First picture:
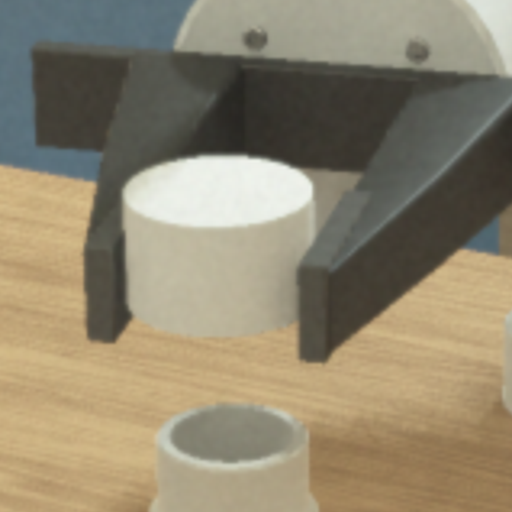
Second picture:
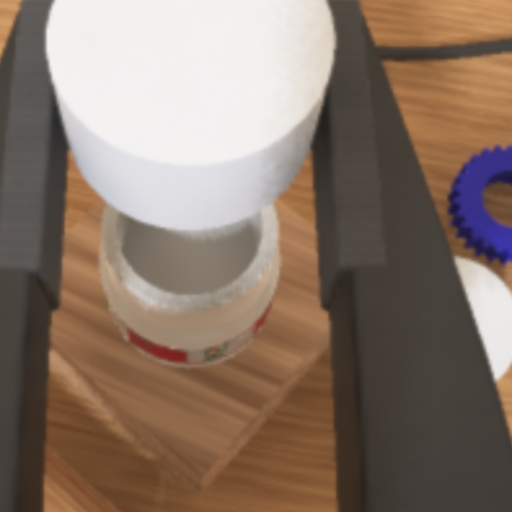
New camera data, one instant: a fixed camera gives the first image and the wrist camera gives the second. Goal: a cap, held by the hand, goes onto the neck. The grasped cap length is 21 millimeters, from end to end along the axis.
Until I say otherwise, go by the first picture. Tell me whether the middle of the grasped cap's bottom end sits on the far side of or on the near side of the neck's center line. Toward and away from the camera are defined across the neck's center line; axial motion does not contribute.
near side
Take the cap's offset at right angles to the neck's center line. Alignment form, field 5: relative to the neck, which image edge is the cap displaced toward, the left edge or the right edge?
Left edge
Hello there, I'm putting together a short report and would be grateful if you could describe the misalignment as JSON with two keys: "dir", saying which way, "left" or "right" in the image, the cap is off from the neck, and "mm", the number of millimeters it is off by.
{"dir": "left", "mm": 1}
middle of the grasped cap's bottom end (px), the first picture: (221, 300)
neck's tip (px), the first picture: (232, 434)
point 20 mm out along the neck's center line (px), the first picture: (229, 337)
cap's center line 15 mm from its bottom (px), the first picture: (219, 224)
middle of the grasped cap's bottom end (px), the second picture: (189, 114)
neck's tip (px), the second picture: (189, 226)
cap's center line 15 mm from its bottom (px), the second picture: (190, 59)
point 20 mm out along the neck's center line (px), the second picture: (189, 177)
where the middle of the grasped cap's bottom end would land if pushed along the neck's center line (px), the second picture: (189, 195)
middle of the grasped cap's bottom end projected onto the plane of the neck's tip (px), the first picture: (224, 447)
